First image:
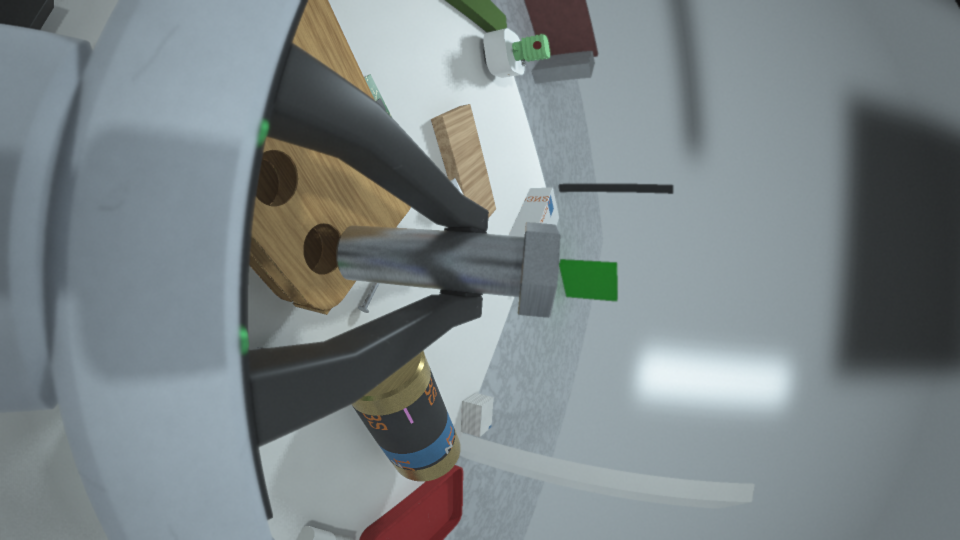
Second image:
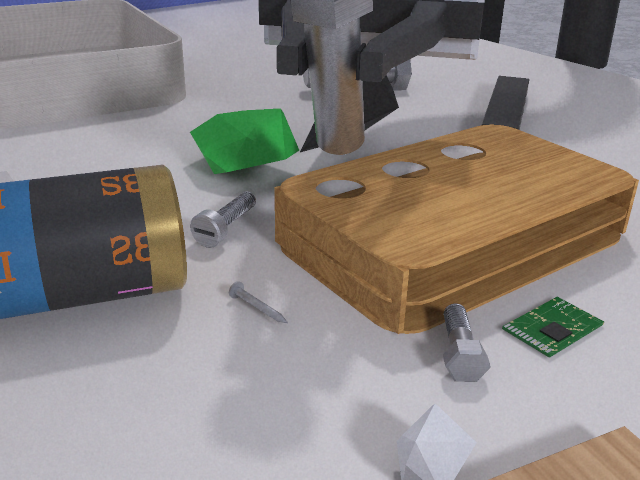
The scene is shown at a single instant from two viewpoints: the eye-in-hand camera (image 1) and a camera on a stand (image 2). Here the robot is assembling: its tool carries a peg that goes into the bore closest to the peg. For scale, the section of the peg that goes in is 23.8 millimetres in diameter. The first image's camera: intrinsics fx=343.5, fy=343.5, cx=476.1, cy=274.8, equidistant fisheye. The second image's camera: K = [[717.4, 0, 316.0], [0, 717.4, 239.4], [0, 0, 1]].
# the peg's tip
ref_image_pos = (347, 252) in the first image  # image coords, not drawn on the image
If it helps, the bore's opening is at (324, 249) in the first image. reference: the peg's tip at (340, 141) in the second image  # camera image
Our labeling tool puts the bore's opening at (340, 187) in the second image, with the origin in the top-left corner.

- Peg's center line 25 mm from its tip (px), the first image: (399, 256)
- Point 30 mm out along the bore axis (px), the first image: (364, 250)
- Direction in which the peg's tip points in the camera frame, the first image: [-0.99, -0.09, 0.13]
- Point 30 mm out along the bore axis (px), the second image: (342, 131)
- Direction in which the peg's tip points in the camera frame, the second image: [0.08, 0.65, 0.76]
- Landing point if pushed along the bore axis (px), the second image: (339, 183)
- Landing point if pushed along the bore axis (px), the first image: (317, 251)
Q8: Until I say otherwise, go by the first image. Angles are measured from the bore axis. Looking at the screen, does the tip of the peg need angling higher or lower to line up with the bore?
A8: Lower
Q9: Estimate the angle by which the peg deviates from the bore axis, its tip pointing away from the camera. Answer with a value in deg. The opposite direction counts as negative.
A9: -21
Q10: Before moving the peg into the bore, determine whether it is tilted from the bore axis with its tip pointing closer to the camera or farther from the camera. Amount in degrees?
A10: 21° closer
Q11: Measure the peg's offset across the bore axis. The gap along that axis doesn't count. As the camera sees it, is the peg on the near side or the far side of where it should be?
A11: the near side
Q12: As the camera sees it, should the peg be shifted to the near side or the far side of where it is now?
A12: the far side
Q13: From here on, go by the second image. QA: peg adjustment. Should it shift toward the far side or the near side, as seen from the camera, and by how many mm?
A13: Near side, 4.2 mm
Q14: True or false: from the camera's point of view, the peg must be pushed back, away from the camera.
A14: False
